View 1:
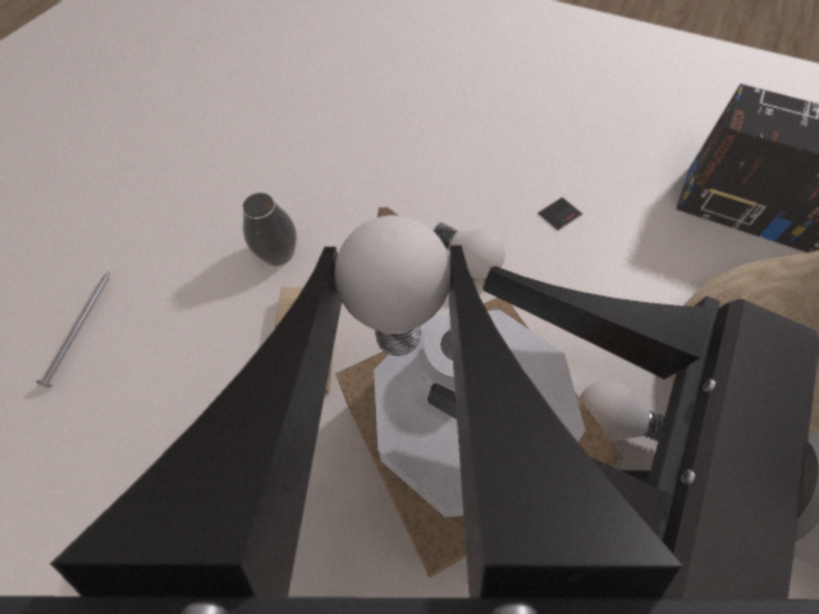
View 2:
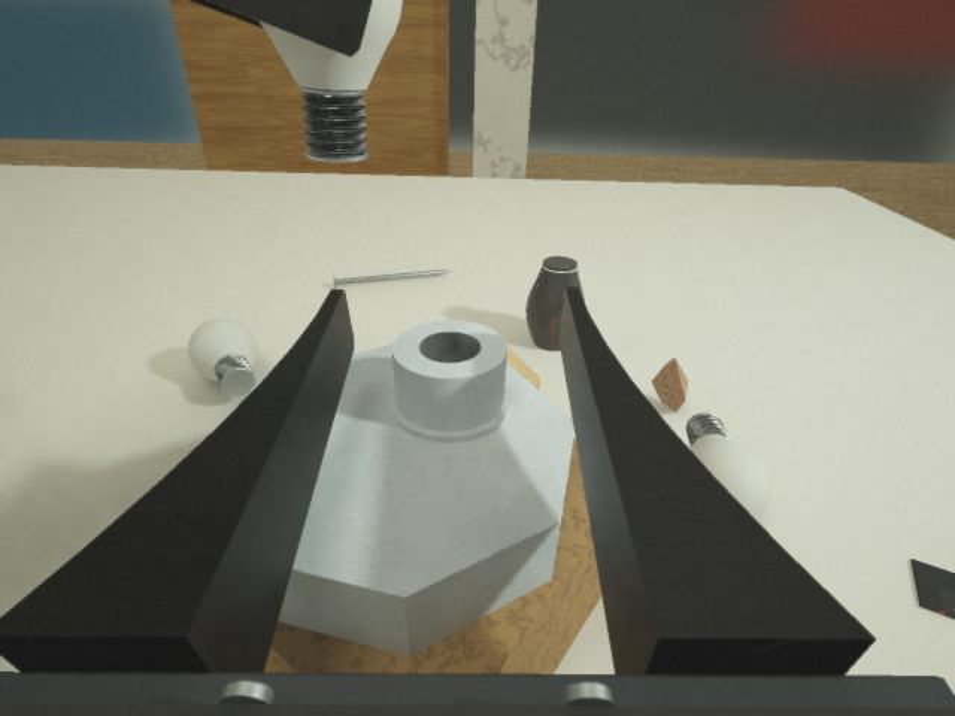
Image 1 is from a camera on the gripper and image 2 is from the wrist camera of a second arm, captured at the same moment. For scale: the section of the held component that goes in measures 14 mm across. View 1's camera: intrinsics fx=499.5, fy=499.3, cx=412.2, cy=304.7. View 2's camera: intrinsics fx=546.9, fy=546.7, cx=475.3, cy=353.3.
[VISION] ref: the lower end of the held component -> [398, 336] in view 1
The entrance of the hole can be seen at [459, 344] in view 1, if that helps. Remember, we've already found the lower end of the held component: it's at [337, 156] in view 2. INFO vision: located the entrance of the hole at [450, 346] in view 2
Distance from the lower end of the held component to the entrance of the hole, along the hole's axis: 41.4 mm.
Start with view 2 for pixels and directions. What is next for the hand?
Swing the held component's tail end 3 deg left, pivoting on its leading end. Move the held component 23.4 mm right and 15.5 mm closer to the camera. Then push it straight in.
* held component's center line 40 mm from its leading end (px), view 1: [391, 252]
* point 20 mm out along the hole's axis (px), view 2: [449, 269]
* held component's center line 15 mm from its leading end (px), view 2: [332, 81]
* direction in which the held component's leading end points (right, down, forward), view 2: [-0.06, 0.86, 0.50]
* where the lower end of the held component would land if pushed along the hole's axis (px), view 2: [354, 321]
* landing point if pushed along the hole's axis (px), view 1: [403, 387]
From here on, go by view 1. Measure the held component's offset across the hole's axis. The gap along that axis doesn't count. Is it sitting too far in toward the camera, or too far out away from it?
Too far in toward the camera
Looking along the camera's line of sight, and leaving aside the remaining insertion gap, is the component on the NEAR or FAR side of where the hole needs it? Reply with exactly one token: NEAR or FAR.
NEAR
